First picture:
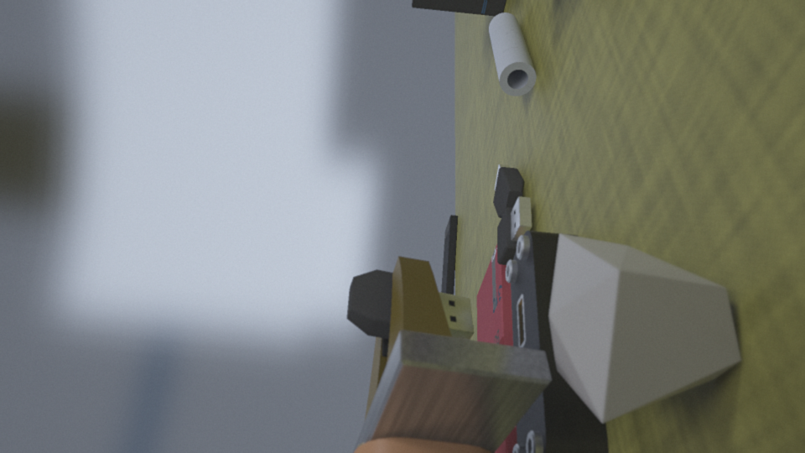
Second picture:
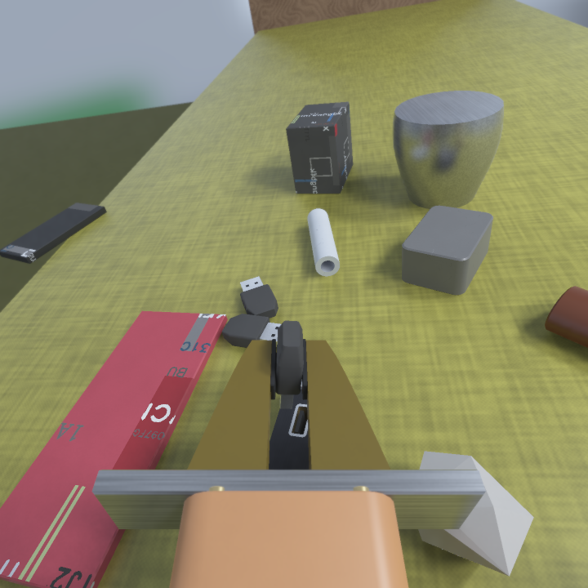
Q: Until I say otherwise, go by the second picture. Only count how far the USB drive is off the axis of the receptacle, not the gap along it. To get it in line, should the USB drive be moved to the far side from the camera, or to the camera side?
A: To the camera side, 2.7 mm.

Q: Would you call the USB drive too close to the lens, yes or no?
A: No

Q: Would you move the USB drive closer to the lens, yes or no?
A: Yes

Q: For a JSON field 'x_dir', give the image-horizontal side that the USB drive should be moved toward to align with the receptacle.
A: right

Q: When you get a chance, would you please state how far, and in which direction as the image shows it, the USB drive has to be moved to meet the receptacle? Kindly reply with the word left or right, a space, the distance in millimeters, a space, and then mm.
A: right 3.2 mm

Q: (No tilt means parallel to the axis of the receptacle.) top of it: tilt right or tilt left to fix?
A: left

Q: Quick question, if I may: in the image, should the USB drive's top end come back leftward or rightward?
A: It should come back 11° leftward.

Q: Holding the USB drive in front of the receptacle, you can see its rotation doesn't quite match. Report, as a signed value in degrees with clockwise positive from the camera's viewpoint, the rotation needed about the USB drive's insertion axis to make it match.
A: +14 degrees

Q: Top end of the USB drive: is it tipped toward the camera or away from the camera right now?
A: toward

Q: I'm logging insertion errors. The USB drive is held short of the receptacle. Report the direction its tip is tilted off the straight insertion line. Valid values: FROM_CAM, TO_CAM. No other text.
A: FROM_CAM

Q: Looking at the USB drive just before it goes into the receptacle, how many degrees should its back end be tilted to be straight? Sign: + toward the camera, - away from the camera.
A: -6°
